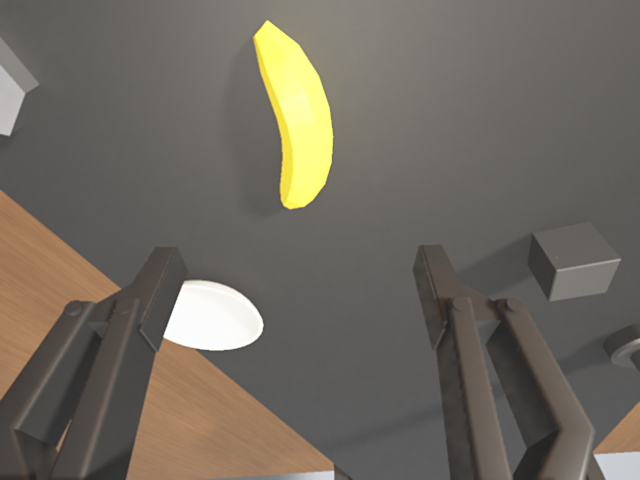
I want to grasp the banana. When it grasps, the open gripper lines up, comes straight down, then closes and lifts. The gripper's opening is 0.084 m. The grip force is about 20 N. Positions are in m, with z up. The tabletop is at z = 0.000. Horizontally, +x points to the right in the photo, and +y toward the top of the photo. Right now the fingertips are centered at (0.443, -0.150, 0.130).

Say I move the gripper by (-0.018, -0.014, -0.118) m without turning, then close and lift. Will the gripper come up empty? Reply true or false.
false
